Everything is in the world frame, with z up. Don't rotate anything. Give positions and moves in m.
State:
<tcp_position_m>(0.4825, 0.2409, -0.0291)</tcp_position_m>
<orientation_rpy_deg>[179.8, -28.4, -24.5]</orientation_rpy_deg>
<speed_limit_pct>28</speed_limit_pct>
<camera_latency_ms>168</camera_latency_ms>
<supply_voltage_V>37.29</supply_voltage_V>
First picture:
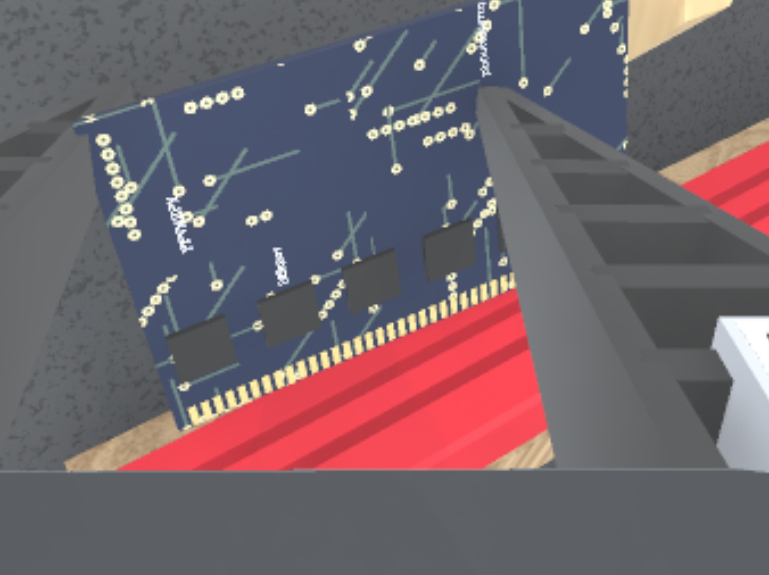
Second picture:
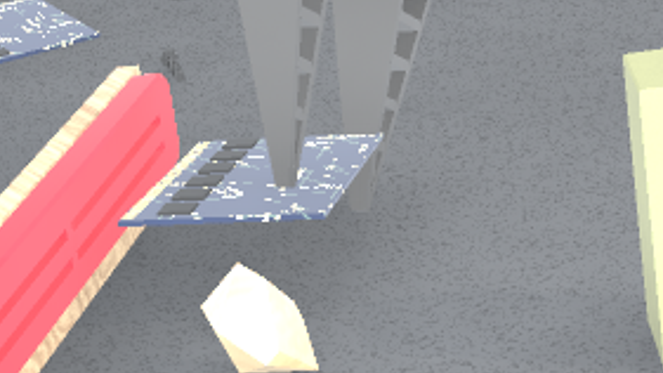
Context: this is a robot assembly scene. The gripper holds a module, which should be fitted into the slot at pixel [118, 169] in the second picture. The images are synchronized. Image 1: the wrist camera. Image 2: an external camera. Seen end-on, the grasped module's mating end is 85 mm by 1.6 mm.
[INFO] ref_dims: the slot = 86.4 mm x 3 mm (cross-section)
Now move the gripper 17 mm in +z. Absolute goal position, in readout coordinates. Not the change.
(0.4825, 0.2409, -0.0121)
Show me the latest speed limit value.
28%
